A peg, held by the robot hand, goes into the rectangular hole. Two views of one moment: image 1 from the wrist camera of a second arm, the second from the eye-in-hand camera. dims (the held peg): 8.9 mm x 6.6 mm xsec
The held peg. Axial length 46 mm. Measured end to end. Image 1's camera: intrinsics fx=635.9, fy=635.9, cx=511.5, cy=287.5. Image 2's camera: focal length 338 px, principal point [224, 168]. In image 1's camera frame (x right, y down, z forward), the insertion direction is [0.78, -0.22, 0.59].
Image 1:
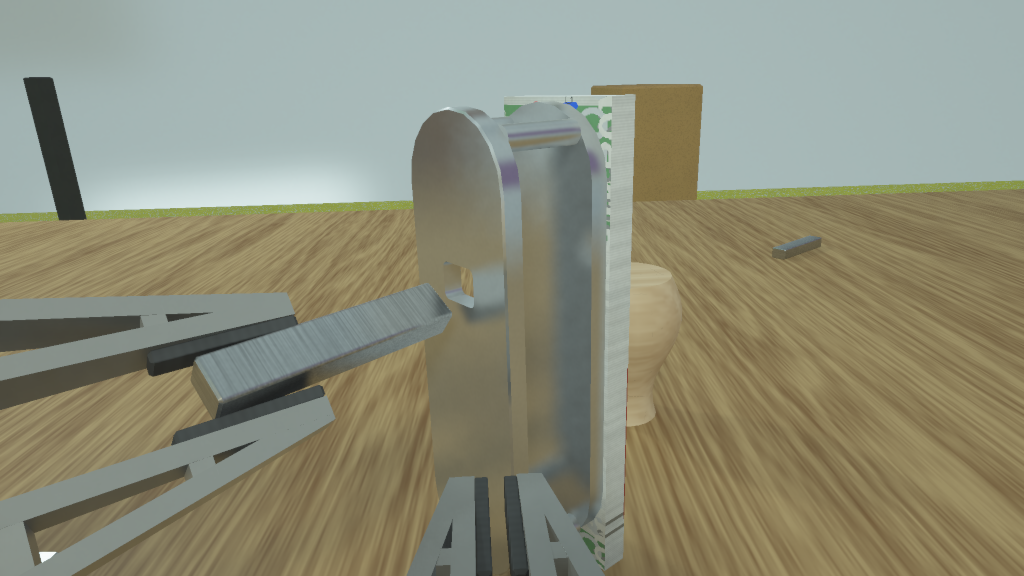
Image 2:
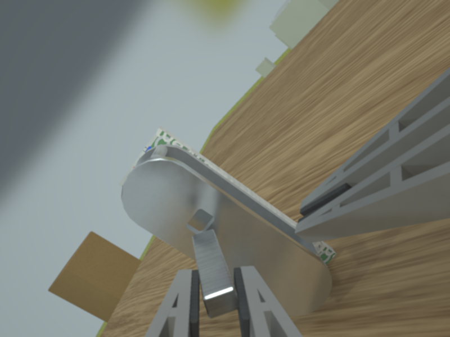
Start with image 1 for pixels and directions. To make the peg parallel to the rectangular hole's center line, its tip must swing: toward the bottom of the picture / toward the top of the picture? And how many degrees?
Down, 3 deg
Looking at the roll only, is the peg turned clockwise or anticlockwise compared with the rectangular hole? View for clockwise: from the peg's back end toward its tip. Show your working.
Across its tip, its midline runs from [424, 292] to [447, 322]
Matched to the rectangular hole, that would run from [422, 303] to [449, 311]
So it's rolled about 37° clockwise
Answer: Clockwise
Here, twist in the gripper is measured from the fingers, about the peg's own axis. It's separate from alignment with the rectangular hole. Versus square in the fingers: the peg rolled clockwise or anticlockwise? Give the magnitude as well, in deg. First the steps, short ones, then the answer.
Across its tip, its midline runs from [424, 292] to [447, 322]
Square in the fingers, that would run from [426, 290] to [445, 324]
So it's rolled about 15° anticlockwise
Answer: Anticlockwise, 15 deg
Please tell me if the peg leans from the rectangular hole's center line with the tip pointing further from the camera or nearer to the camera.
Further
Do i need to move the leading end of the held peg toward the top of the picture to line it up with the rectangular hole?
Yes
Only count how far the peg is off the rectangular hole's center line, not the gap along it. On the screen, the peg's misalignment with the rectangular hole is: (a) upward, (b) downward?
(b) downward
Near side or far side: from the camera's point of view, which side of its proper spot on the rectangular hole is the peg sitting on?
Far side
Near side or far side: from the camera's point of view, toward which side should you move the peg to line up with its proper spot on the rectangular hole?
Near side
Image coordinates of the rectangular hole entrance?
[458, 284]
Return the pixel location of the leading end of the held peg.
[435, 307]
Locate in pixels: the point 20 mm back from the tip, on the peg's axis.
[351, 337]
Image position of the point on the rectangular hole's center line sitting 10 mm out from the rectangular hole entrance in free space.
[414, 295]
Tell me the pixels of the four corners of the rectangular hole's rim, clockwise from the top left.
[442, 260], [472, 270], [474, 309], [445, 297]
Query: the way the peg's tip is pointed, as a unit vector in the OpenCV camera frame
[0.67, -0.25, 0.70]
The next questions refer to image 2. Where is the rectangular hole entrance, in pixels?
[200, 222]
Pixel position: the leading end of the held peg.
[204, 239]
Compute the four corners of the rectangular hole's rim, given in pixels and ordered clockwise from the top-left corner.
[199, 207], [215, 218], [200, 237], [184, 226]
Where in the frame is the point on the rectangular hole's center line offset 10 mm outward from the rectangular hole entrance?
[200, 234]
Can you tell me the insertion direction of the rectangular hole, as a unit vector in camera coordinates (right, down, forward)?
[-0.06, -0.28, 0.96]
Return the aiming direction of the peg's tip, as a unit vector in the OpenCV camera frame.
[-0.16, -0.16, 0.97]
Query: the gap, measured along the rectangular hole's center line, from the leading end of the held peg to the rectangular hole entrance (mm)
3.3 mm
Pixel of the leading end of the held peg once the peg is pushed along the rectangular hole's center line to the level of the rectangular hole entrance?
[204, 235]
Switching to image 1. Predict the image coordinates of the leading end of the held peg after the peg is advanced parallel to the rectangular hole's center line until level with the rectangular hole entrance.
[449, 303]
